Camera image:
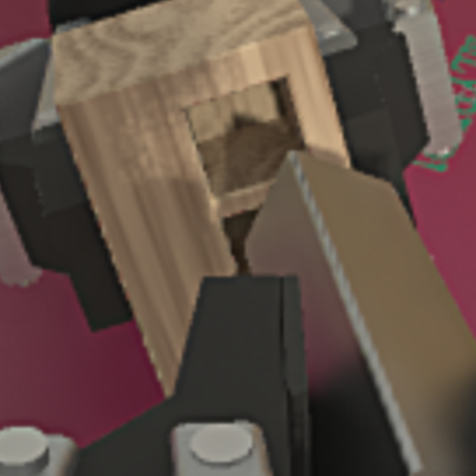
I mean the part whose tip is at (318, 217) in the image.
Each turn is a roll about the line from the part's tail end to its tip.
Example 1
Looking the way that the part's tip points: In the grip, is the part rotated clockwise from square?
Yes
